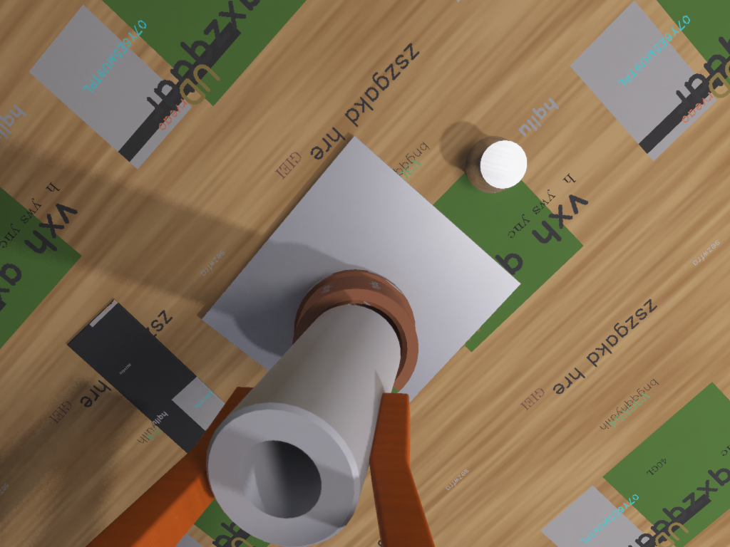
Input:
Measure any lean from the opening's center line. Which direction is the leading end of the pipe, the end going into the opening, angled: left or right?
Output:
right

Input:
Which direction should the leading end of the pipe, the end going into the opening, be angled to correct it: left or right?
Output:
left

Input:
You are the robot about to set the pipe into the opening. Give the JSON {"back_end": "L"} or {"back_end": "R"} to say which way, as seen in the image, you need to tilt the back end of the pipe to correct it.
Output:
{"back_end": "R"}

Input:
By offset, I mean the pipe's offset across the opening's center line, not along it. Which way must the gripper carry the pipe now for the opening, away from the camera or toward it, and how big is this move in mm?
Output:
Away from the camera, 4.1 mm.

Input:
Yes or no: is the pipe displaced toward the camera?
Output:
Yes

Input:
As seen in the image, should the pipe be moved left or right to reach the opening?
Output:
Right
